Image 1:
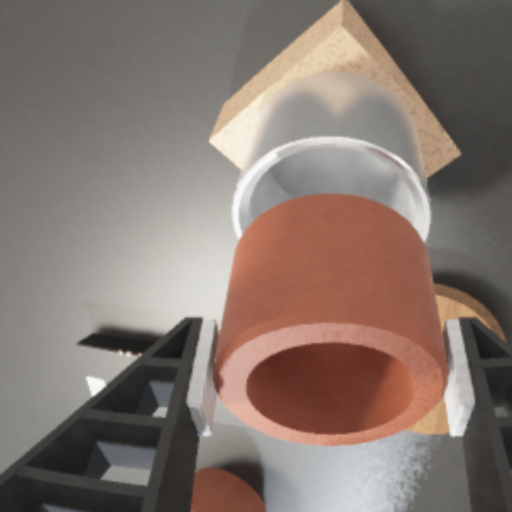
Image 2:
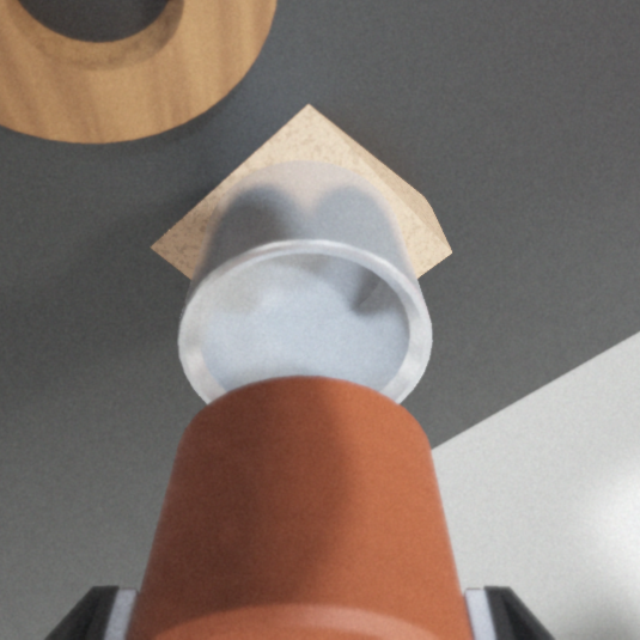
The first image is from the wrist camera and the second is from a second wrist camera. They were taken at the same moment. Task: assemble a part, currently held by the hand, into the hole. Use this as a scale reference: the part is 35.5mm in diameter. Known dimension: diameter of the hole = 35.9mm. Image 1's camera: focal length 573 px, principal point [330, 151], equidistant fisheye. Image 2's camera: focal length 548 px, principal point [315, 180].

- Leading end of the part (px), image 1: [330, 271]
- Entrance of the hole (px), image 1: [331, 224]
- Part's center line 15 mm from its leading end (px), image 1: [330, 335]
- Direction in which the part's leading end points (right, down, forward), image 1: [0.00, -0.53, 0.85]
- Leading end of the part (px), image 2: [304, 470]
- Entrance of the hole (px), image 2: [305, 350]
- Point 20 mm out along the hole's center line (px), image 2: [307, 456]
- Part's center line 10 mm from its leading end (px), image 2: [302, 544]
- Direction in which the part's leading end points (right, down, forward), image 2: [0.00, -0.43, 0.90]
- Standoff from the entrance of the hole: 18.9 mm
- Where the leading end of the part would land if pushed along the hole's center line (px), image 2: [302, 369]
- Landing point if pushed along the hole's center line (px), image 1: [333, 208]

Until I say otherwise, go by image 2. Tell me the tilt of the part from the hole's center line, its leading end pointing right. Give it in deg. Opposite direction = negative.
1.8

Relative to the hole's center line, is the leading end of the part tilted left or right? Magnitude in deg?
1.8° right

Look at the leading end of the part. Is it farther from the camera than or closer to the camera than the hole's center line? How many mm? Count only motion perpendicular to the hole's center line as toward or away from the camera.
4.3 mm farther

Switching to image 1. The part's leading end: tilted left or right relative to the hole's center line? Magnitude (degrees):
1.8° left

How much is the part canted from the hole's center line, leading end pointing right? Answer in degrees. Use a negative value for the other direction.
-1.8
